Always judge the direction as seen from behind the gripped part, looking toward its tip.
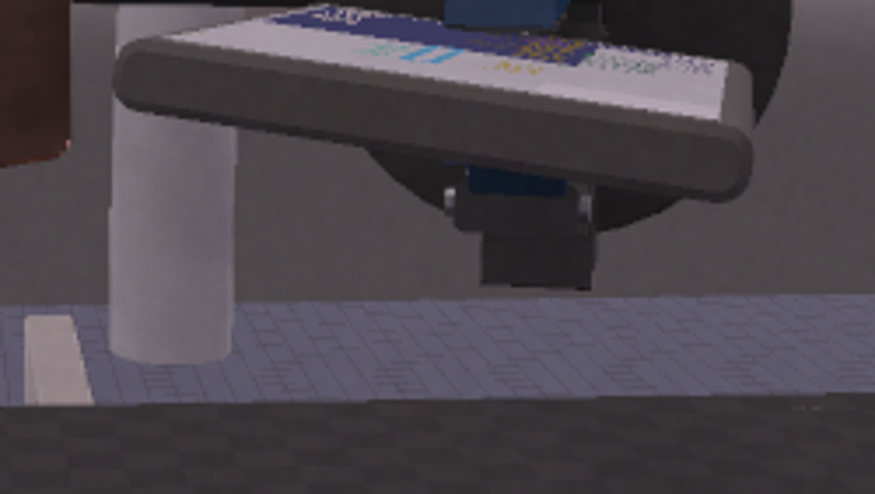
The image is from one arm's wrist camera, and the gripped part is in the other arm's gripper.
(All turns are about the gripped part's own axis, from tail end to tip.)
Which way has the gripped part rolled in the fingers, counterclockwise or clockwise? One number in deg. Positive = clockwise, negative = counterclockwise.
-7
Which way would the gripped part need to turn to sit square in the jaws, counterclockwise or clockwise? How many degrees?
Clockwise, 7°
